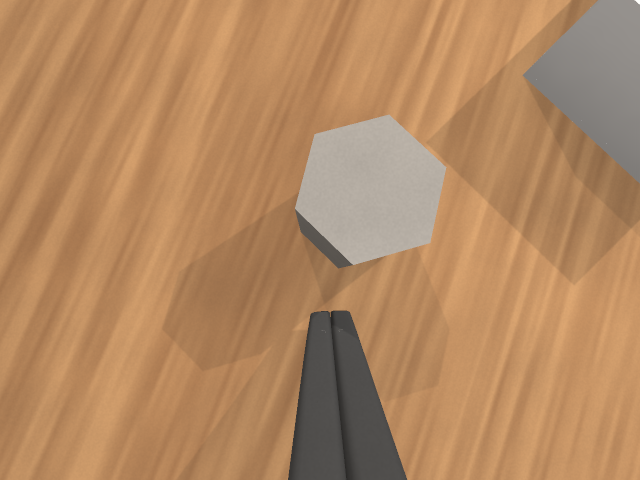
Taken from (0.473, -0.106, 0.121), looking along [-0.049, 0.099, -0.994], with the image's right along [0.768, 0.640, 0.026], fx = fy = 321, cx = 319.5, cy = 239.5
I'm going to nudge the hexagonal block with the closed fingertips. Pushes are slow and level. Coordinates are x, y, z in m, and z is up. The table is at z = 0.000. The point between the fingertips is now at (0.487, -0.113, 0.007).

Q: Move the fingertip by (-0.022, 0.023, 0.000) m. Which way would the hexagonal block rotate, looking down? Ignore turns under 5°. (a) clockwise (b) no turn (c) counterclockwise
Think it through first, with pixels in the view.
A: The push goes from (330, 316) to (323, 226).
In the view, it goes mostly up.
The center of mass is at (358, 206). Projected to the push's height, it's at (353, 214).
The push's line passes left of the center of mass.
Pushing up, left of the center of mass, turns it clockwise.
Answer: a

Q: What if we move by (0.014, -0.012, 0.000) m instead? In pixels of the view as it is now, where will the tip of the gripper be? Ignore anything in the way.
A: (338, 370)

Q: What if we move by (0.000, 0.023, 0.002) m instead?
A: (371, 266)

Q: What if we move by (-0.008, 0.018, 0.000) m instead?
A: (344, 262)

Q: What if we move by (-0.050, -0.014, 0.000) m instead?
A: (194, 254)
